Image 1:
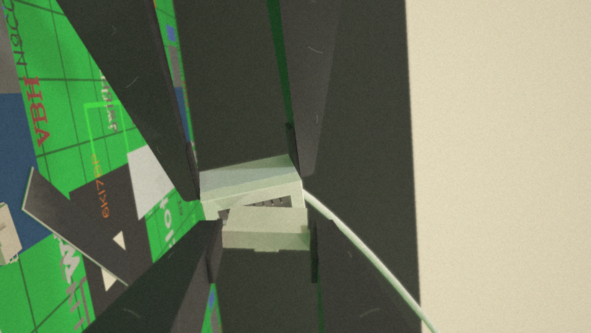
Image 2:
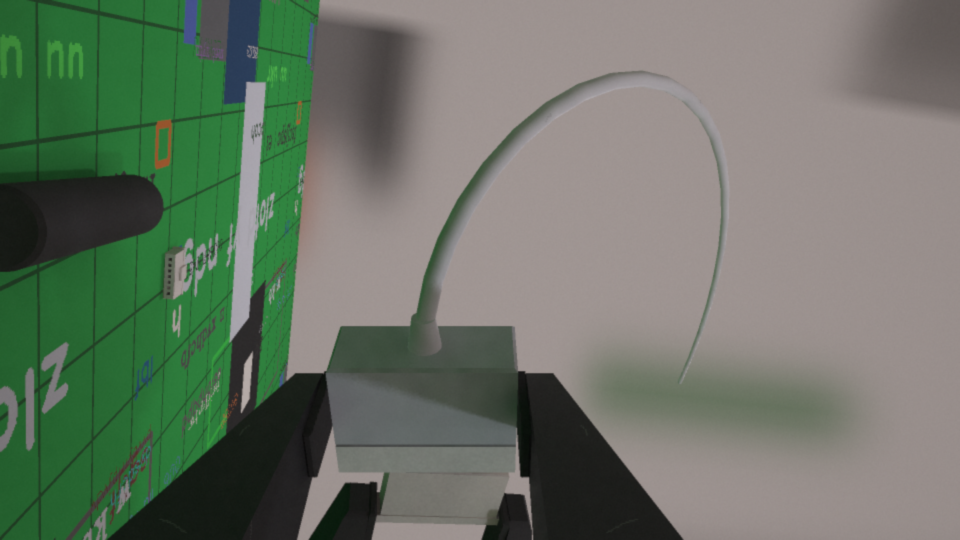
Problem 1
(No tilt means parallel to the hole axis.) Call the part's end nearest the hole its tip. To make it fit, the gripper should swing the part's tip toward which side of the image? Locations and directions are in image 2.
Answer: Left
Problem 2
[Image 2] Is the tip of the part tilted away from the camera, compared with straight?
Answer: No
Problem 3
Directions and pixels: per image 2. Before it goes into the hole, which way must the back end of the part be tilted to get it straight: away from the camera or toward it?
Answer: The back end must be tilted 2° toward the camera.
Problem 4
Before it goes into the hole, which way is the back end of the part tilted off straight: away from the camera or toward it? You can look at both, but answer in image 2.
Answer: The back end is tilted 2° away from the camera.
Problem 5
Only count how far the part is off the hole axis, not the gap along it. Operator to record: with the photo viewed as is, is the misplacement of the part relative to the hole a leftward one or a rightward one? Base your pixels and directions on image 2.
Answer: Rightward
